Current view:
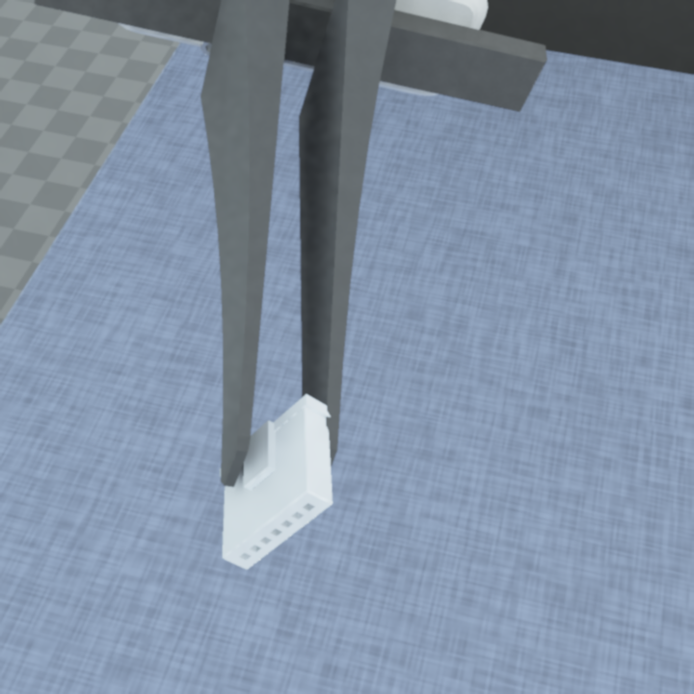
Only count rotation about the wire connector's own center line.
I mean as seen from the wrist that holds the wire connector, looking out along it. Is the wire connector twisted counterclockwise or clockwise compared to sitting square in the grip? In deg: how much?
counterclockwise, 26°
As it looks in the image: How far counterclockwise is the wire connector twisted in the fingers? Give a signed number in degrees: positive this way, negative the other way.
-26
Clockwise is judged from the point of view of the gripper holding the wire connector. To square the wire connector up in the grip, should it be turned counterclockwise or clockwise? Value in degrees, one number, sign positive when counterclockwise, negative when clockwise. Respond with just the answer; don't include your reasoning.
-26
